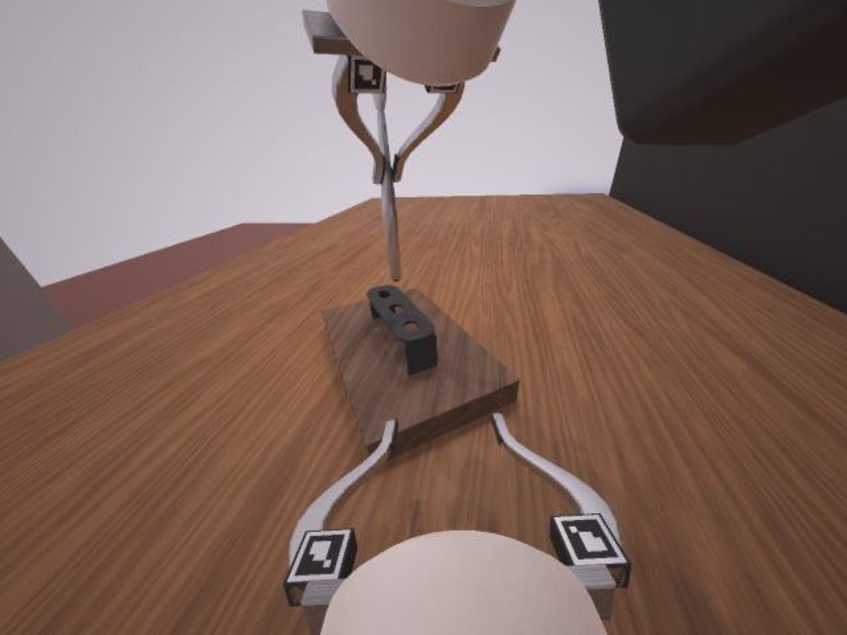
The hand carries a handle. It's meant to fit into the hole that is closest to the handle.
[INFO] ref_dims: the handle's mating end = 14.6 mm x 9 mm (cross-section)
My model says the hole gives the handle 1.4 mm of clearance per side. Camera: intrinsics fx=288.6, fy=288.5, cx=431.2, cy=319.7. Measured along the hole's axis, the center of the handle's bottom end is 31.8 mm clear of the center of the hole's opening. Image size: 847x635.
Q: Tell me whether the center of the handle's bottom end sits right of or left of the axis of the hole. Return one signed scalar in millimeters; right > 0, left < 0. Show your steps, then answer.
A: Bottom at (395, 279), hole at (396, 308)
Gap along the axis ≈ 31.8 mm
Pushed straight in, it lands at (399, 312)
Its miss has a component of 2.7 px right
Scale that way ≈ 1.1 px/mm
Offset = 2.7 / 1.1 = 2.5 mm
Final answer: 2.5
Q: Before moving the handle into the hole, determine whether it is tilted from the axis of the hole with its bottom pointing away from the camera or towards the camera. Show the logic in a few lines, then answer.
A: If it were straight, the handle would be seen about 67° from end-on
It's seen about 63° from end-on
Its rear end leans 67 - 63 = 4° towards the camera, so its bottom points away from the camera
Final answer: Away
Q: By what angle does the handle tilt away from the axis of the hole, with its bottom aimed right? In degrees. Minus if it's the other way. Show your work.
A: Bottom at (395, 279)
50 mm back along its center line: (390, 219)
If it were straight, that would be at (388, 218)
The difference has a component of 1.7 px right
At about 1.33 px/mm, that's 1.7 / 1.33 = 1.3 mm
Its rear end leans asin(1.3 / 50) = 1° that way, so its bottom points left
Final answer: -1
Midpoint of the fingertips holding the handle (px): (386, 181)
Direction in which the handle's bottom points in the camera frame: [0.01, 0.81, 0.58]
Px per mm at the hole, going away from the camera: 0.5
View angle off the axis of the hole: 62 degrees
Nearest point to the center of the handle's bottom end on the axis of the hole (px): (392, 276)
